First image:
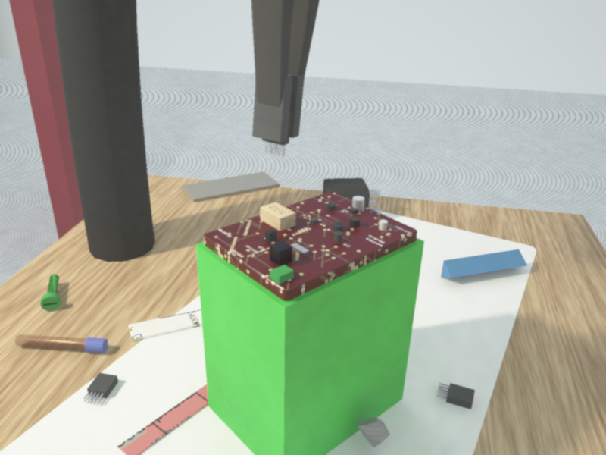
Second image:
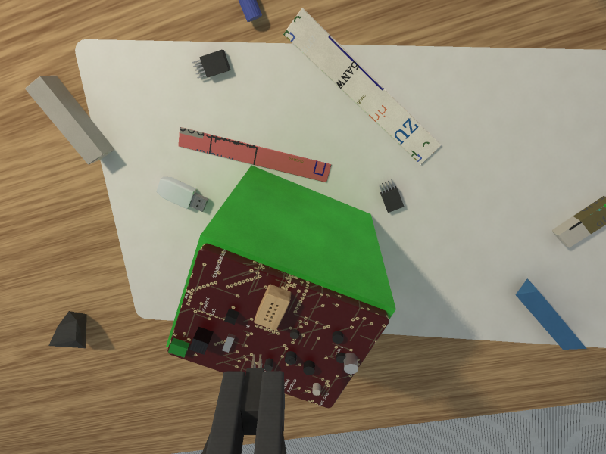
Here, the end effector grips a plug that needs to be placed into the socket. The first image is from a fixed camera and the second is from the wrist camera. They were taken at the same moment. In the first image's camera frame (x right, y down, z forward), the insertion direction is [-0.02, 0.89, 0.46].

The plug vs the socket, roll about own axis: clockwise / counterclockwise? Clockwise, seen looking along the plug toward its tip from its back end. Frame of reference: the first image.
counterclockwise

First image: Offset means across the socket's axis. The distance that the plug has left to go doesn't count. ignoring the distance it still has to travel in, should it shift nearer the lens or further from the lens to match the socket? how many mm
nearer the lens, 1 mm

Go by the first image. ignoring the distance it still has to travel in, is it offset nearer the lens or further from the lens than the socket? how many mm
further from the lens, 1 mm

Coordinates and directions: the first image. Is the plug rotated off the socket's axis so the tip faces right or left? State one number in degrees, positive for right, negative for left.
-4
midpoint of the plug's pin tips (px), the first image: (274, 154)
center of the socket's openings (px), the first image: (277, 209)
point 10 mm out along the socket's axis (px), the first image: (277, 194)
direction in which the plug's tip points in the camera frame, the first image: [-0.10, 0.91, 0.41]
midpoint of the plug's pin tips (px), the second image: (258, 364)
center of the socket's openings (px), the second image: (271, 313)
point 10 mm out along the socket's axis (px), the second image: (268, 327)
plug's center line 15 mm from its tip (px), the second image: (253, 398)
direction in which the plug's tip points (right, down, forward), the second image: [-0.01, -0.47, 0.88]
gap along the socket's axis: 33 mm
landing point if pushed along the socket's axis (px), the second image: (270, 309)
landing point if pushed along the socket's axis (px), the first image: (274, 209)
